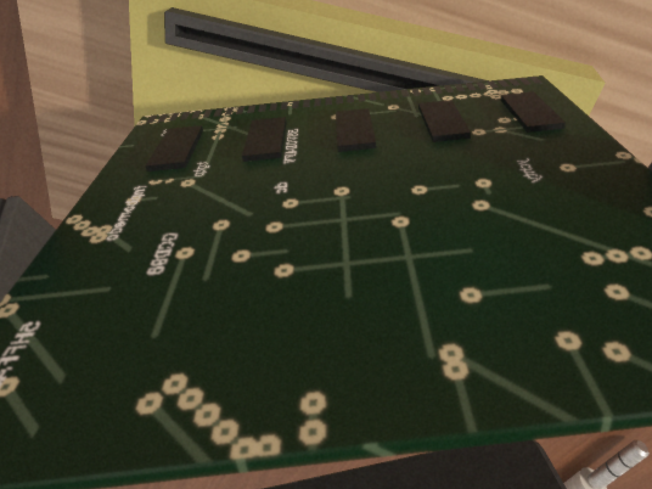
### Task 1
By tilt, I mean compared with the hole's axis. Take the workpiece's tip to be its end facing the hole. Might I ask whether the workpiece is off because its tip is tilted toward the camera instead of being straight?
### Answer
No
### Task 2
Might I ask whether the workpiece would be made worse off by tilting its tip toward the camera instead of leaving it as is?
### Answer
No
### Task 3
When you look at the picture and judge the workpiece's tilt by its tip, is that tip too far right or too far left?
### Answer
The tip is too far left.
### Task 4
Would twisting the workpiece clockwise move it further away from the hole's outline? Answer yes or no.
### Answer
No
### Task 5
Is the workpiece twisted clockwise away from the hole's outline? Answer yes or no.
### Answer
No
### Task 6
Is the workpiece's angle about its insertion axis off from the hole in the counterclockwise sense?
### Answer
Yes.
